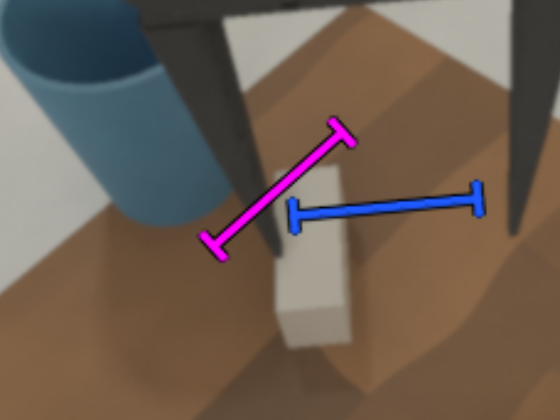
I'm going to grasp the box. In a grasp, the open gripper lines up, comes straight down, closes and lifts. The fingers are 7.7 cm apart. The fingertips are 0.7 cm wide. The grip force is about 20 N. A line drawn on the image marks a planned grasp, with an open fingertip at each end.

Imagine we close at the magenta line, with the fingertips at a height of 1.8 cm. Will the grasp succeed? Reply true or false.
false
